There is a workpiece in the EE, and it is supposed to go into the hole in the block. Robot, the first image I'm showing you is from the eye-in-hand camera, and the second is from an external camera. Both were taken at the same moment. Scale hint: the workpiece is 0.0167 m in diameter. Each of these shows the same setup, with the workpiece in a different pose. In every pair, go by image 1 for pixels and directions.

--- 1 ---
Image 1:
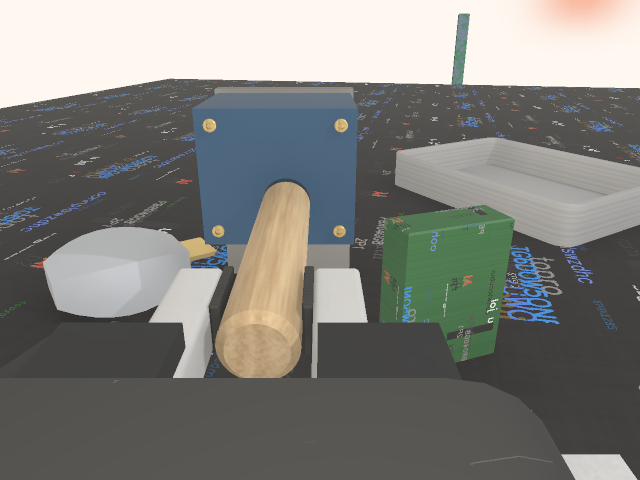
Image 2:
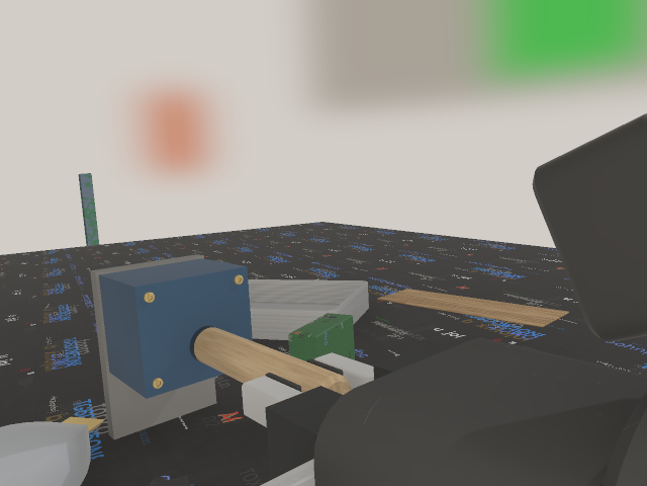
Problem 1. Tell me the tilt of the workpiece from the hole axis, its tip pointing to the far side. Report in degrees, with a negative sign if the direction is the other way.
0
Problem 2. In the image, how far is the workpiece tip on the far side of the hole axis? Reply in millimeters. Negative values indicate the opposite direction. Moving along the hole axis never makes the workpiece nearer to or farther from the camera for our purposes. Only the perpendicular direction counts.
0
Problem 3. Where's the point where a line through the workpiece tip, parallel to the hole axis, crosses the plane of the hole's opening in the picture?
(286, 201)

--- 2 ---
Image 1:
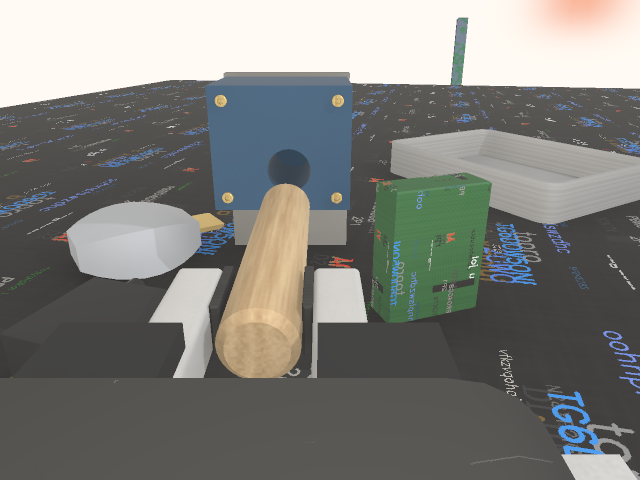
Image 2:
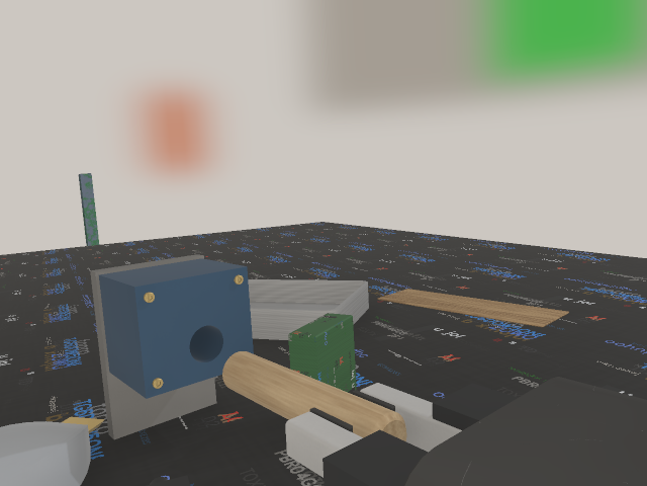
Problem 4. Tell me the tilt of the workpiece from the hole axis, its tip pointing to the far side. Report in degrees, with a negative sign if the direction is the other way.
0
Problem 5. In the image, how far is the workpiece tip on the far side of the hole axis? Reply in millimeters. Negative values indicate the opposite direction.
6
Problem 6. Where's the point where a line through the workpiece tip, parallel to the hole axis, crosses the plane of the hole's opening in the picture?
(290, 185)

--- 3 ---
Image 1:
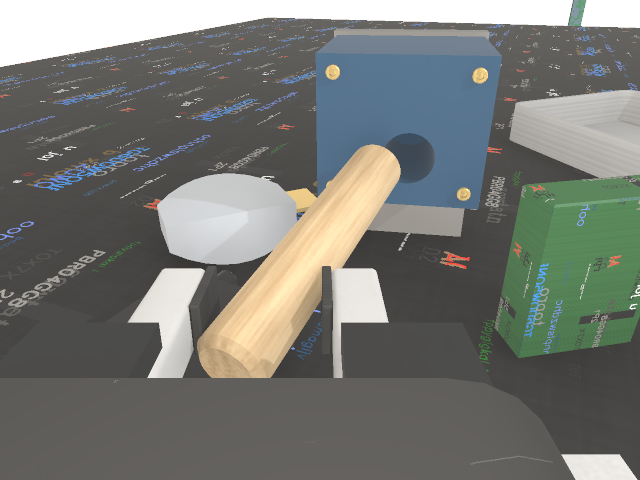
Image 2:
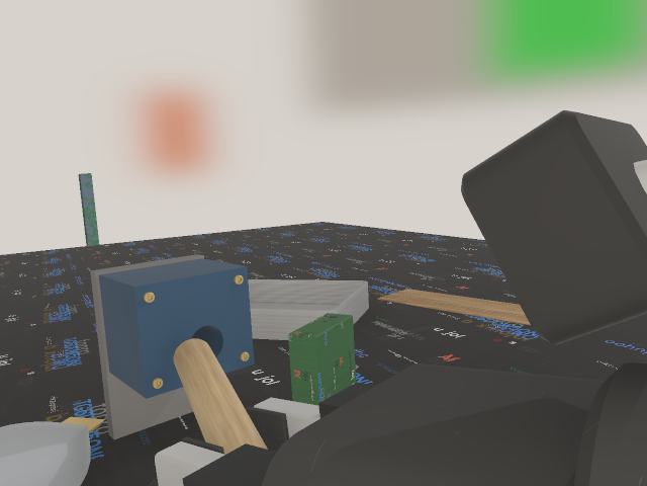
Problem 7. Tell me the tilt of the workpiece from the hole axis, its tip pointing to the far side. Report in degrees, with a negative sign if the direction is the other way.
-11
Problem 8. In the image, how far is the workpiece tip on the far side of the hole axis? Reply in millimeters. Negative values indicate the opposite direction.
2
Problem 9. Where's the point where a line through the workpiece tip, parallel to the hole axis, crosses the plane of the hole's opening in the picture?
(378, 161)

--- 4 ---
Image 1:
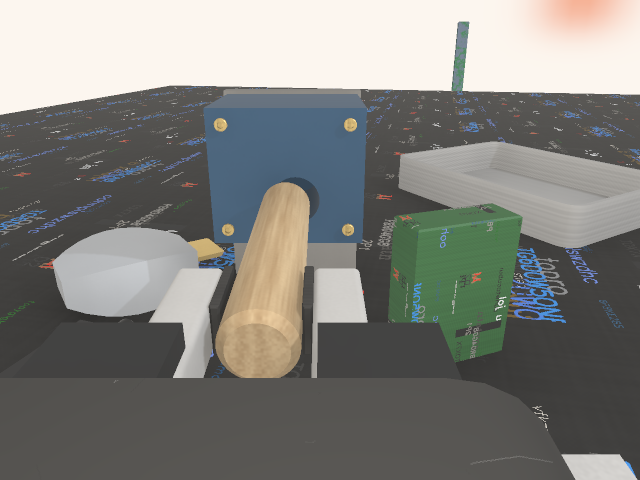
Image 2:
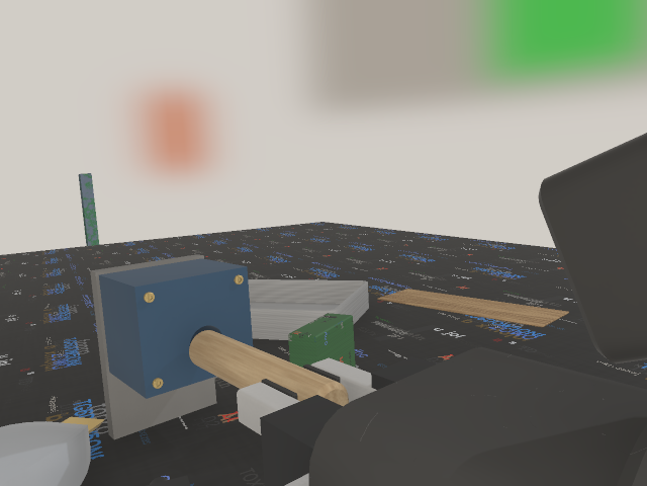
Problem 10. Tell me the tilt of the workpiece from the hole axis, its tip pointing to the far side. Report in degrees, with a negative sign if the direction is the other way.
-1
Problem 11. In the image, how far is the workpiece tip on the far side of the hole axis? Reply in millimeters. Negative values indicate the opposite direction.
1
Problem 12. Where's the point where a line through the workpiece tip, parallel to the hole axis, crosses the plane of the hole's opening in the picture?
(286, 200)
